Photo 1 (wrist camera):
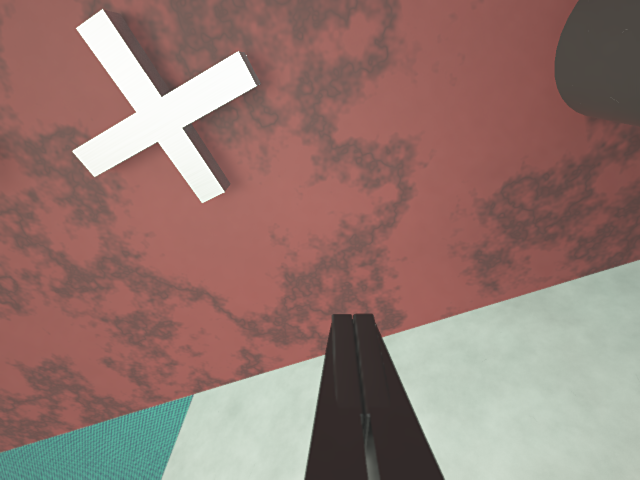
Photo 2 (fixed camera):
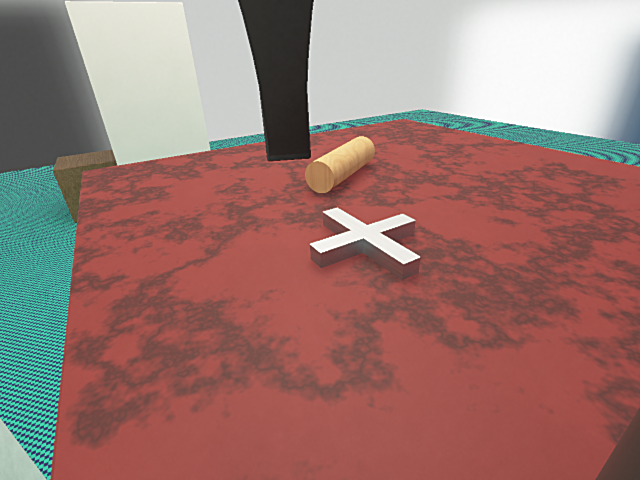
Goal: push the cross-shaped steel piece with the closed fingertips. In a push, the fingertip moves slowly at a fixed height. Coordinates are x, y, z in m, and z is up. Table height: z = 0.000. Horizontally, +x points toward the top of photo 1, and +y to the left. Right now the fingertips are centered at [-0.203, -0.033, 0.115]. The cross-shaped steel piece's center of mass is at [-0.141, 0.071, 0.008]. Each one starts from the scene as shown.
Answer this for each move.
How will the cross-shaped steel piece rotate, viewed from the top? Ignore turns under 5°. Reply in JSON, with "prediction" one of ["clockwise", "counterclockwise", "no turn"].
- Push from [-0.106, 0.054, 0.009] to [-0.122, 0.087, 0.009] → {"prediction": "counterclockwise"}
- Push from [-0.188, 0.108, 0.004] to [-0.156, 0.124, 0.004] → {"prediction": "clockwise"}
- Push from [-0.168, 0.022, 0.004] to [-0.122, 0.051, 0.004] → {"prediction": "counterclockwise"}
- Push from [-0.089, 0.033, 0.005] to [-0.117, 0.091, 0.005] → {"prediction": "counterclockwise"}
